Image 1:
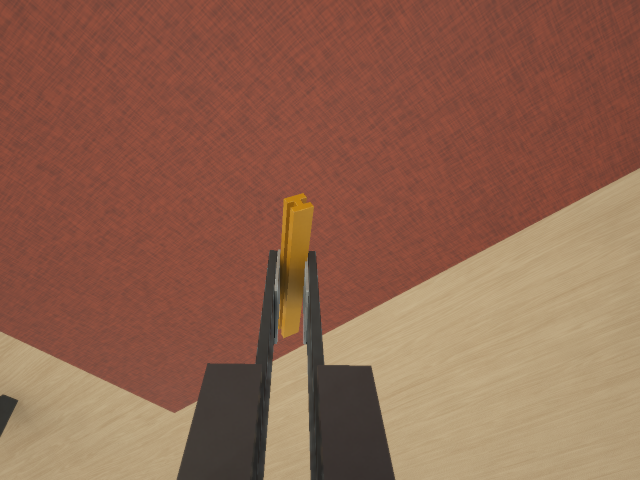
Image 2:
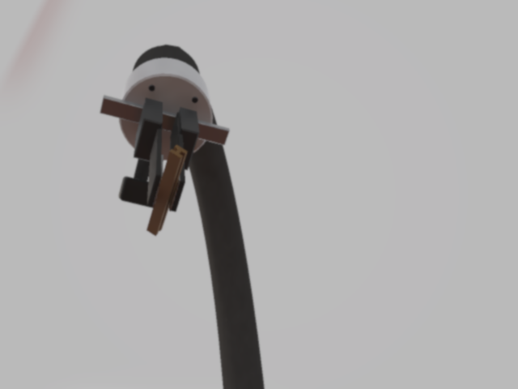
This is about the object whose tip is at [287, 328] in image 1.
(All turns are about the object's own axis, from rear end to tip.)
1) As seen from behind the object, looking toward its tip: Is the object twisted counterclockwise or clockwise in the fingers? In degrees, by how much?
28° counterclockwise

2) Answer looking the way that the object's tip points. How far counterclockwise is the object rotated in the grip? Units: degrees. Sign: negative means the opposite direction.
28
